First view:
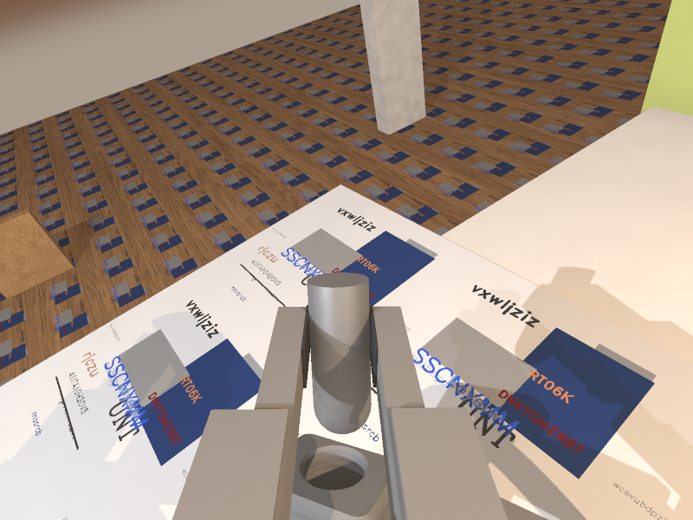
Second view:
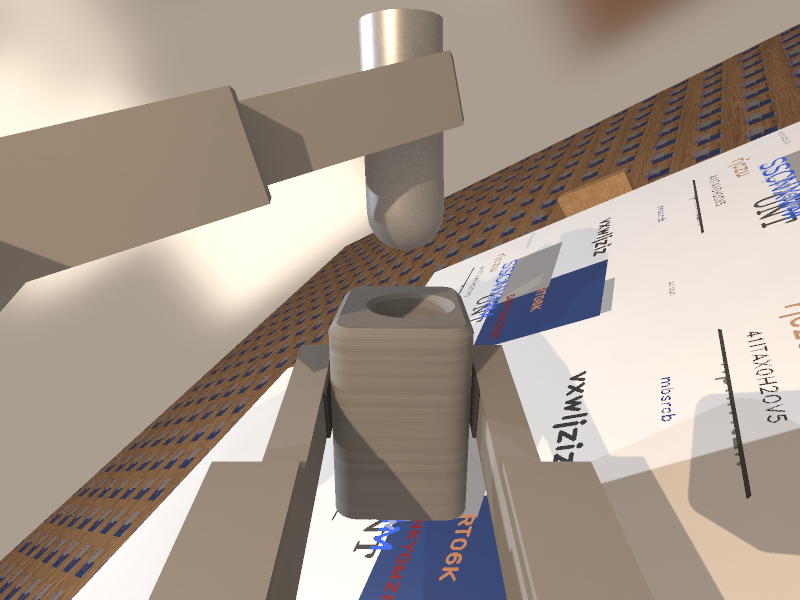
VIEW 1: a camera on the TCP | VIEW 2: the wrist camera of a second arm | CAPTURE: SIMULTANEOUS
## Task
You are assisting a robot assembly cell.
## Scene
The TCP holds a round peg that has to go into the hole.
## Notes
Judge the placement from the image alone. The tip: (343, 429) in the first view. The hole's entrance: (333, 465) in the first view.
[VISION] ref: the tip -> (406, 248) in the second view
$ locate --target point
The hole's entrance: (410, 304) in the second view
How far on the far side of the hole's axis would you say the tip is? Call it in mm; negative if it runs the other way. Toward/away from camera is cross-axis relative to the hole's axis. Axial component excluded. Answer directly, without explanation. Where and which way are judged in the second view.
-5.5
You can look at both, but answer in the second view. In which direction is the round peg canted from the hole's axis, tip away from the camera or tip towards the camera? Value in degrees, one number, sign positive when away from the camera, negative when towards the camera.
-1
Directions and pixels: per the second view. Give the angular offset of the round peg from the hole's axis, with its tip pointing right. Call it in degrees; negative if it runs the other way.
2
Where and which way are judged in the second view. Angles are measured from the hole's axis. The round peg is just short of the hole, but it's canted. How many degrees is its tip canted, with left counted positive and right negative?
-2°
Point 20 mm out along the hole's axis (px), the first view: (333, 423)
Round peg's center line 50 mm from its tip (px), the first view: (339, 314)
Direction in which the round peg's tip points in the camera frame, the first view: [0.03, 0.98, 0.21]
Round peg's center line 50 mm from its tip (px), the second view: (401, 76)
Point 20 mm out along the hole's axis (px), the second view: (410, 245)
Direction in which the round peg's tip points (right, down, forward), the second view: [0.03, 0.96, 0.27]
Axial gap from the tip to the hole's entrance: 19.9 mm
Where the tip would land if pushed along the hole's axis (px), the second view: (405, 309)
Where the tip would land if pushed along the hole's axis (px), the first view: (343, 471)
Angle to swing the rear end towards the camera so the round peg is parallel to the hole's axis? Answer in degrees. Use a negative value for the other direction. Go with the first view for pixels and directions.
-1
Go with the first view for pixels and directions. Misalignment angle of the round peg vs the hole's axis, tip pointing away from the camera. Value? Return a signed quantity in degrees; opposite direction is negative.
1
